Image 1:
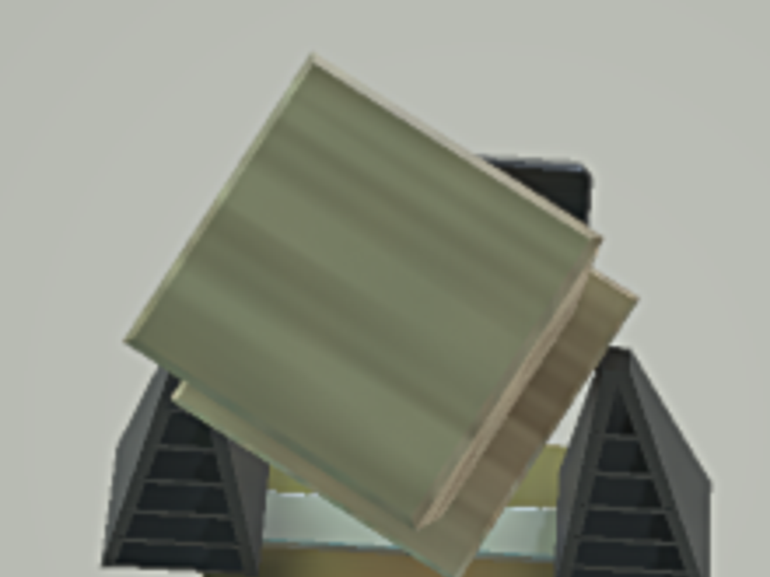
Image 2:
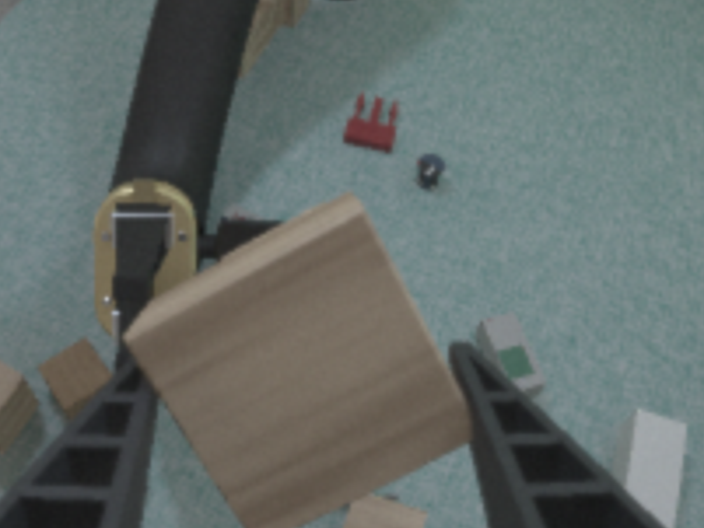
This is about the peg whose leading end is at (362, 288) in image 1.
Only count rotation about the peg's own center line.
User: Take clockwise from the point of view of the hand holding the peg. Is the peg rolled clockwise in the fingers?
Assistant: No
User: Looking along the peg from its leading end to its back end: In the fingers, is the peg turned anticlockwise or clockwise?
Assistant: Clockwise
